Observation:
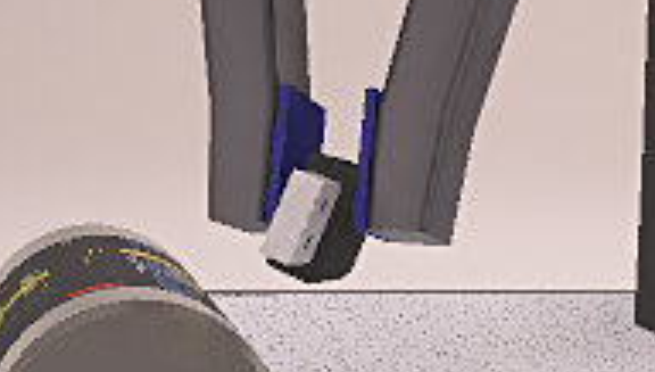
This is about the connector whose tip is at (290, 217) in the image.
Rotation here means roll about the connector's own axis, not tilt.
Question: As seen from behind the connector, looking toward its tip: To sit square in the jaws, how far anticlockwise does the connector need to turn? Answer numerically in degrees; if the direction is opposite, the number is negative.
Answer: -19.7
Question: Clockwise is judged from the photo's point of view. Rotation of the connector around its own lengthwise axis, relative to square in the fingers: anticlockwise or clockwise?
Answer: clockwise
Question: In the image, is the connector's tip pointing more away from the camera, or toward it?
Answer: toward
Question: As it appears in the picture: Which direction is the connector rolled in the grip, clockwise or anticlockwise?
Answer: clockwise
